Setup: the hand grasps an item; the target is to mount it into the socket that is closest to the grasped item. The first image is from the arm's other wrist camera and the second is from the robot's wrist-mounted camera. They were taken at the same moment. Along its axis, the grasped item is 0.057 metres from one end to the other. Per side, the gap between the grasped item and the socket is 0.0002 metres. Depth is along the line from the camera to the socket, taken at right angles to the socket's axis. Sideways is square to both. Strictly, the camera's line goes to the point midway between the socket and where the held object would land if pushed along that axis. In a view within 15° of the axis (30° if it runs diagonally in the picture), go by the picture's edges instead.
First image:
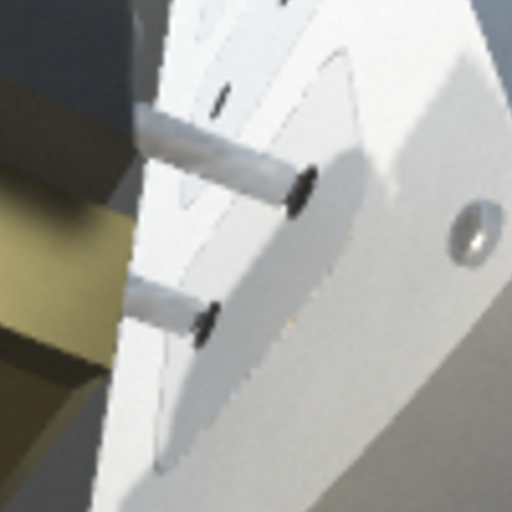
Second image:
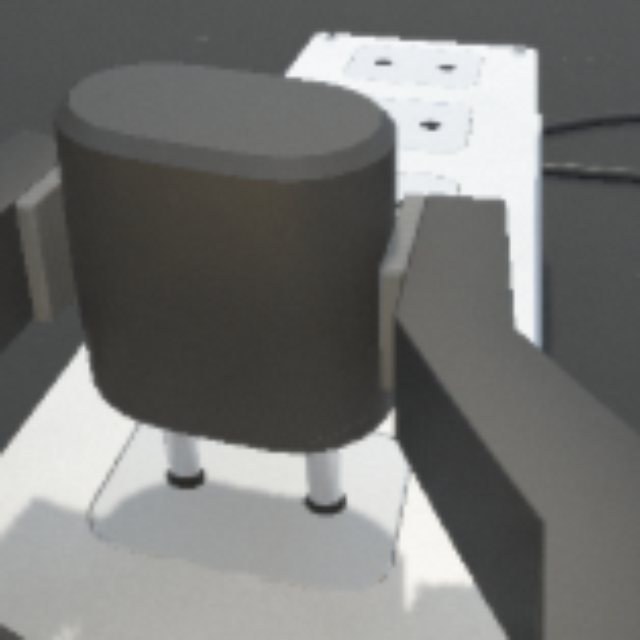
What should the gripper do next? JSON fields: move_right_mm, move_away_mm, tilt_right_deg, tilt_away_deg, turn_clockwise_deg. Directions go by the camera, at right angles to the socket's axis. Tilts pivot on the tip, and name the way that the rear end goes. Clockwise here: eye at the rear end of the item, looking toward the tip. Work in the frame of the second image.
{"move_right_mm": 0.0, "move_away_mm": 0.0, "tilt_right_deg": 0, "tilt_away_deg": 0, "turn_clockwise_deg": -1}

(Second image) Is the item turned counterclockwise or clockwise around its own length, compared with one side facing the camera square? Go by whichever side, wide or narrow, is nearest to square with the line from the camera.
clockwise

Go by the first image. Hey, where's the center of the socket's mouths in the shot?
(252, 261)

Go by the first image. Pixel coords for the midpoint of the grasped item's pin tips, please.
(240, 257)

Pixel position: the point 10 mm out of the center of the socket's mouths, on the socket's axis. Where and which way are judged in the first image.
(152, 223)

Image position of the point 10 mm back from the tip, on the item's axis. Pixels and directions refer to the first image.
(141, 218)

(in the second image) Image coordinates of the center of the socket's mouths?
(254, 489)

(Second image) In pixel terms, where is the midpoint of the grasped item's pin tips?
(253, 483)

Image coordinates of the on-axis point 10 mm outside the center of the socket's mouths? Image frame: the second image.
(247, 438)

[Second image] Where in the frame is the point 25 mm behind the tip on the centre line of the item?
(237, 344)

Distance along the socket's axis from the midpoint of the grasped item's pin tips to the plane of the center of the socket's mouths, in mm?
1.2 mm

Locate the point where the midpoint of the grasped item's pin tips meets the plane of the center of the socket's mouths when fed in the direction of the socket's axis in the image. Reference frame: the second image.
(254, 489)

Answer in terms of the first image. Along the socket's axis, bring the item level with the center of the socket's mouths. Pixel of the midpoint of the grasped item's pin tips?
(252, 261)
